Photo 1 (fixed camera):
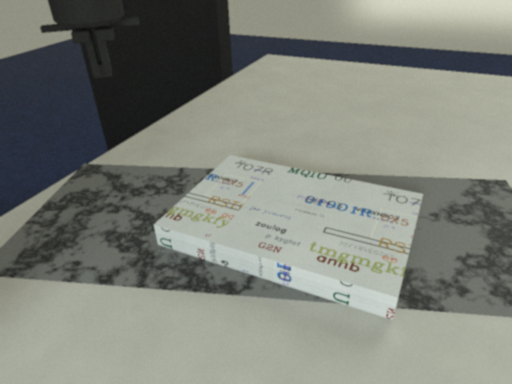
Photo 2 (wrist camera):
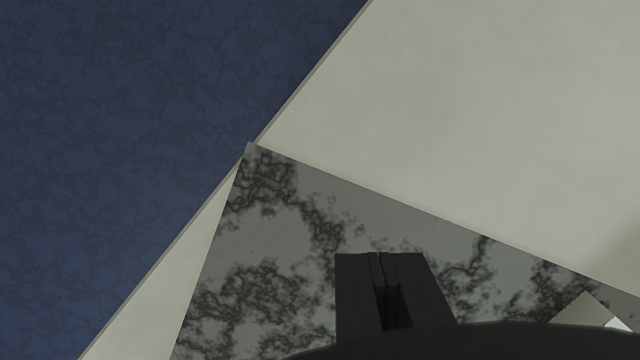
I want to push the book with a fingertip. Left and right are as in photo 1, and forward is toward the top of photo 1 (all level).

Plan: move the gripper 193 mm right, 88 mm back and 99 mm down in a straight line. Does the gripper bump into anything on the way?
Yes.
